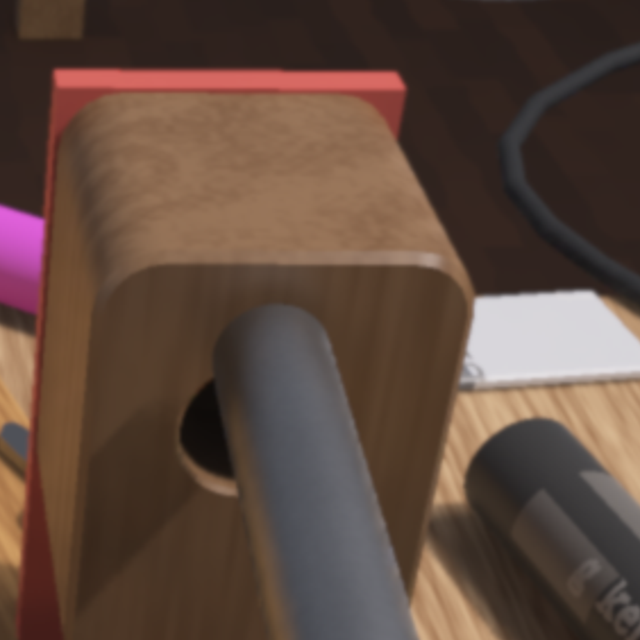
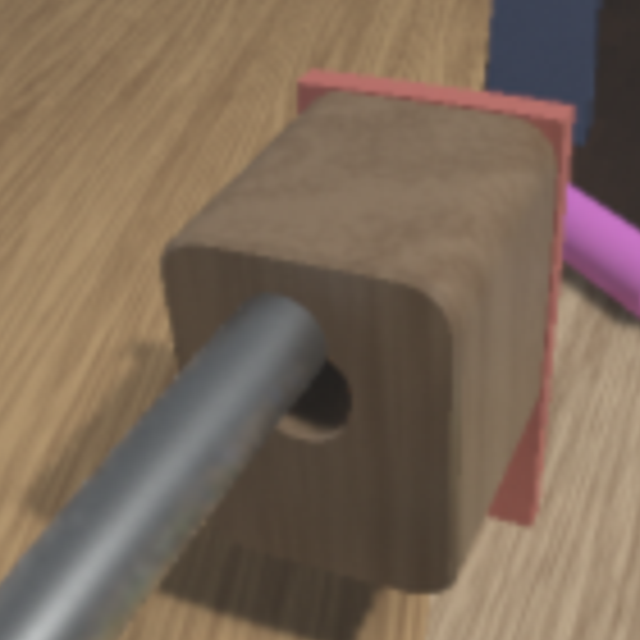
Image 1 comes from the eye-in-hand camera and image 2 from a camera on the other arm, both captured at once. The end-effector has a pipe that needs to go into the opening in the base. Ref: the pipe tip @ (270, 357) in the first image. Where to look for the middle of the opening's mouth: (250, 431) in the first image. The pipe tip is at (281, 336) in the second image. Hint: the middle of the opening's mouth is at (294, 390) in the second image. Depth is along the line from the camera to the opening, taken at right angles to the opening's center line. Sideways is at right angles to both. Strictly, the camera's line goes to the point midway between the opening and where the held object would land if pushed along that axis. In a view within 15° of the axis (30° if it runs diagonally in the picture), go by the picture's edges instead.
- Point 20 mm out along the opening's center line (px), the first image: (281, 533)
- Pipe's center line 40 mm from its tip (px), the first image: (325, 575)
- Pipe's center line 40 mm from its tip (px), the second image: (87, 575)
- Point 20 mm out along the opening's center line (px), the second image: (220, 497)
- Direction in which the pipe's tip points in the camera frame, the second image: [0.38, -0.64, 0.66]
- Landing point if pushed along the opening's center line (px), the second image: (290, 324)
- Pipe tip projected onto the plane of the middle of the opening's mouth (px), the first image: (266, 345)
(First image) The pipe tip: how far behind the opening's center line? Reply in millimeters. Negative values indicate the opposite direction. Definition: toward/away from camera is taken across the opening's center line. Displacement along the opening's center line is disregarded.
-9.4
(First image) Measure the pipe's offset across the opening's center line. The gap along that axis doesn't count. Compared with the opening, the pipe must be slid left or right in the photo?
Left
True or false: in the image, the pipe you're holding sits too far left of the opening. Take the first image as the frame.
False
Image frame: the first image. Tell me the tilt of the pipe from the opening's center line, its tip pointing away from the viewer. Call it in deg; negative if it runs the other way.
+1
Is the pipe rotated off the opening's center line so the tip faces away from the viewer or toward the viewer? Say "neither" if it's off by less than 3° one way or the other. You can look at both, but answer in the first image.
neither
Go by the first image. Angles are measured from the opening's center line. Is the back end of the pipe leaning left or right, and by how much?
Left, 2°
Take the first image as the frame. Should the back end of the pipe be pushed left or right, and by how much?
Right, 2°
